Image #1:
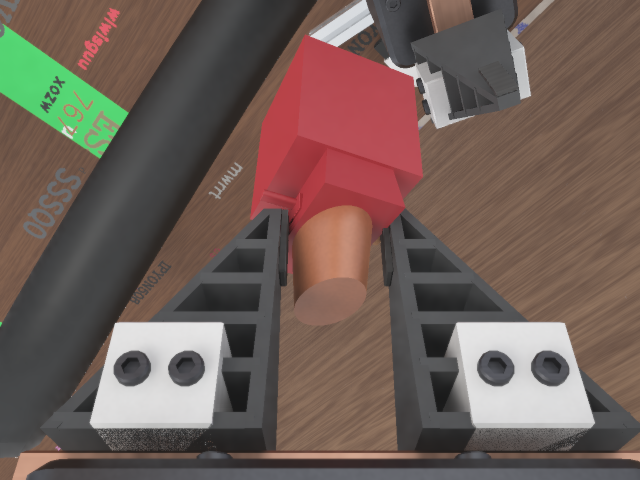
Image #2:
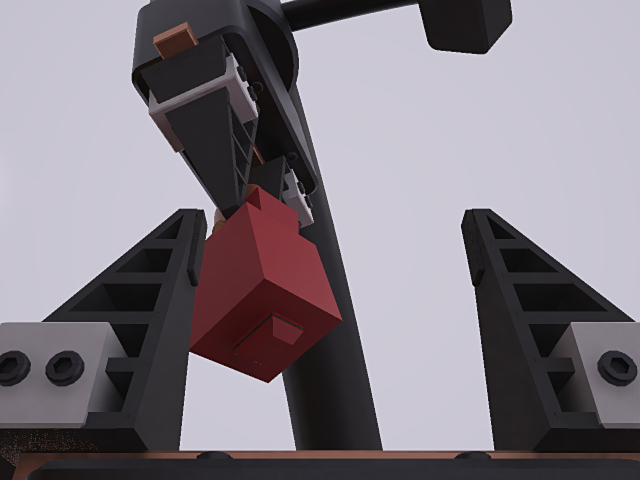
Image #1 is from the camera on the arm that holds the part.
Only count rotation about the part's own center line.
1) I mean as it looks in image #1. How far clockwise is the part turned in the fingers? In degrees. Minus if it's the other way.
24
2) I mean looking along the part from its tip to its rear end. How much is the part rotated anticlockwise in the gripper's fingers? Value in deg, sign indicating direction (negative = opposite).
24
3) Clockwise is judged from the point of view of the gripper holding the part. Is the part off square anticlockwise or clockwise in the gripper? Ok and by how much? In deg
Clockwise, 24°
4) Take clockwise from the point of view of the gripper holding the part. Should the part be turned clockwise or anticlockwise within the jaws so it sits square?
Anticlockwise
